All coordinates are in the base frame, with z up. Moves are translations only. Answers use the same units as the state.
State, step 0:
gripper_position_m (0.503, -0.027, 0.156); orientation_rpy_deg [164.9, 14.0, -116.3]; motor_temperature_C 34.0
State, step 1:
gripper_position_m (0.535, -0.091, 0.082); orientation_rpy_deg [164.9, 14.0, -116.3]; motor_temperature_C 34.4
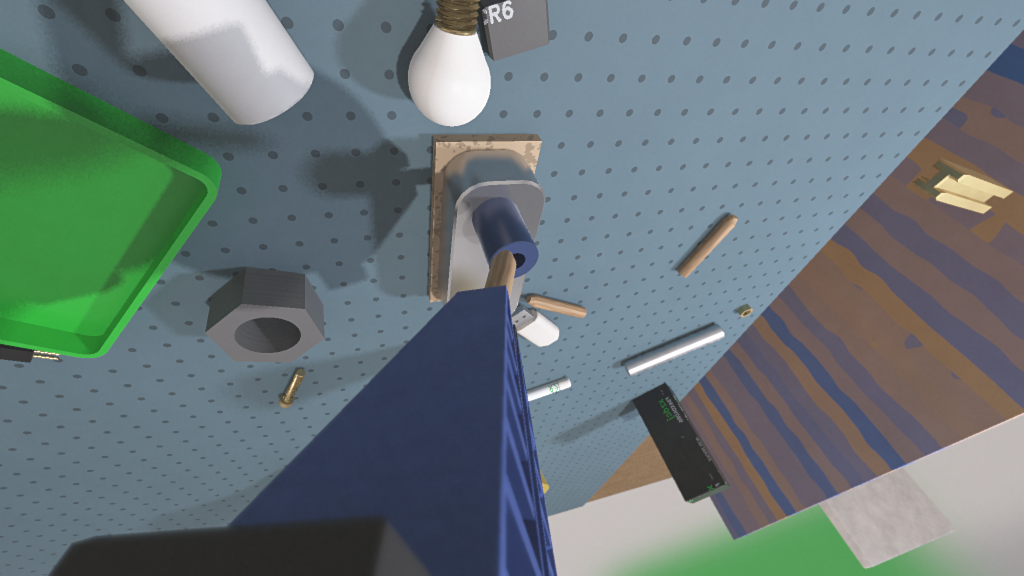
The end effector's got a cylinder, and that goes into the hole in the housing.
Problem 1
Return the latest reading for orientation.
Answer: [164.9, 14.0, -116.3]

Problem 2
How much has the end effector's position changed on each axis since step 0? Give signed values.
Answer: (0.032, -0.064, -0.074)

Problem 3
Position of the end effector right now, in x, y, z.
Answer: (0.535, -0.091, 0.082)
